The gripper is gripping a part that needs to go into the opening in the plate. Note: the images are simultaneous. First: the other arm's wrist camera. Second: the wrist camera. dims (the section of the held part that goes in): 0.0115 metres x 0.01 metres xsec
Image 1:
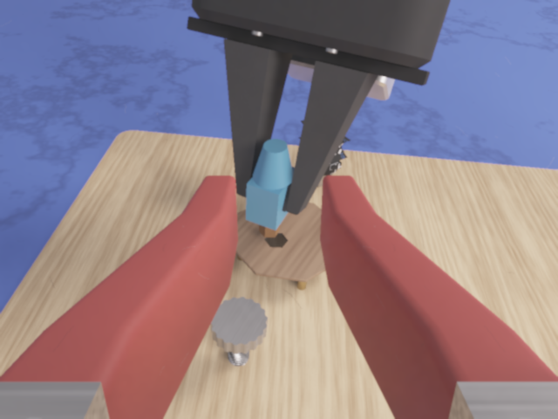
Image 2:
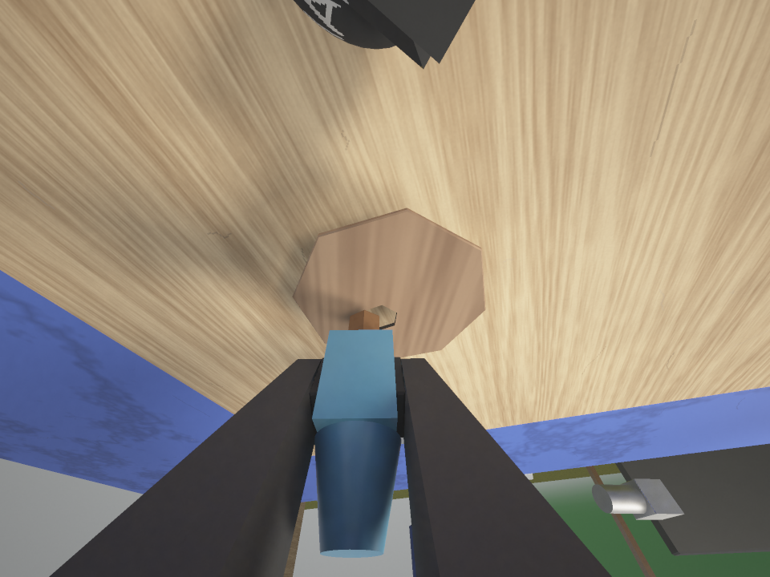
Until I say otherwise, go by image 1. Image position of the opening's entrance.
(276, 239)
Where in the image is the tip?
(269, 231)
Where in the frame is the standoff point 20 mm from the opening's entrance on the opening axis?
(278, 212)
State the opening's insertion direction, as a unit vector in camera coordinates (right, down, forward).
[-0.07, 0.75, 0.65]
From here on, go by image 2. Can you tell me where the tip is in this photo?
(365, 321)
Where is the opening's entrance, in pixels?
(380, 318)
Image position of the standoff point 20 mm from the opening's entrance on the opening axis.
(380, 366)
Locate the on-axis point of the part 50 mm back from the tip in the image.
(354, 511)
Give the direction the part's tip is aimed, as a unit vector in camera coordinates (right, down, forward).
[-0.01, -0.63, 0.78]
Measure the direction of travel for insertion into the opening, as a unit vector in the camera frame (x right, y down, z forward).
[-0.01, -0.63, 0.78]
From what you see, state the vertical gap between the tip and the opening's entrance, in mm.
2.8 mm
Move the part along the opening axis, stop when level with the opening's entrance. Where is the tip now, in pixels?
(365, 315)
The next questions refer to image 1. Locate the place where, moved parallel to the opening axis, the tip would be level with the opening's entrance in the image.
(268, 235)
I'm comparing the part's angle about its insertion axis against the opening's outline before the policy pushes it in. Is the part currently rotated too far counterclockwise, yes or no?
Yes.
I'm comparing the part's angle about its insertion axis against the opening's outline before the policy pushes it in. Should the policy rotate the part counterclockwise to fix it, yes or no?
No.
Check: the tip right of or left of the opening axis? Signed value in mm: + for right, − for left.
-4.3
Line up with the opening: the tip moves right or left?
right
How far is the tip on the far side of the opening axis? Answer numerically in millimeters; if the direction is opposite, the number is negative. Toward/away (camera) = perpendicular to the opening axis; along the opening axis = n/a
3.4
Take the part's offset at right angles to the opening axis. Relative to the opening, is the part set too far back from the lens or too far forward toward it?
Too far back from the lens, 3.4 mm.
